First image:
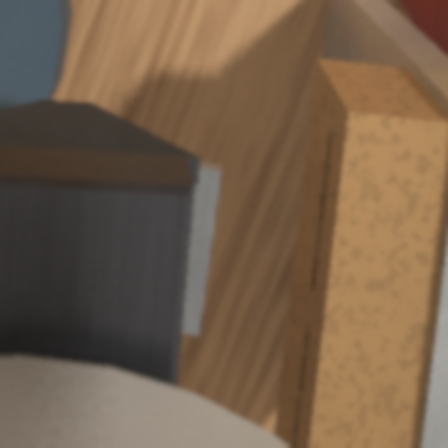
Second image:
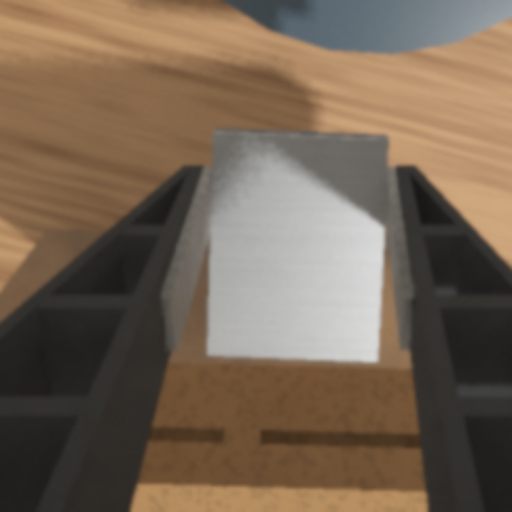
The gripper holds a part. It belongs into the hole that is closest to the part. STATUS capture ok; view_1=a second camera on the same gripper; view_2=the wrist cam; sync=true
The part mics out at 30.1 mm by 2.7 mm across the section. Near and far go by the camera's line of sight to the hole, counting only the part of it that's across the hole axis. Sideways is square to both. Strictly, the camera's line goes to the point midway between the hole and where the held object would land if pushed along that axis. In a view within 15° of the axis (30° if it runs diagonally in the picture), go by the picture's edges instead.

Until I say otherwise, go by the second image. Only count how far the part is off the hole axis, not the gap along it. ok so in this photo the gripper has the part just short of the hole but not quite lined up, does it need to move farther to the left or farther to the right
farther to the right
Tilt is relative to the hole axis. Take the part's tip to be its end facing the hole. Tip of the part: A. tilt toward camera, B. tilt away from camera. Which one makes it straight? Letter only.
B
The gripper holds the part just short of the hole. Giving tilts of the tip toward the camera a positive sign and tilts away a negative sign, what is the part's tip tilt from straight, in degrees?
+8°
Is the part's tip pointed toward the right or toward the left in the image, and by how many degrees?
Toward the left, 2°
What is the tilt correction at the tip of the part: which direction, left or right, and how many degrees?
Right, 2°
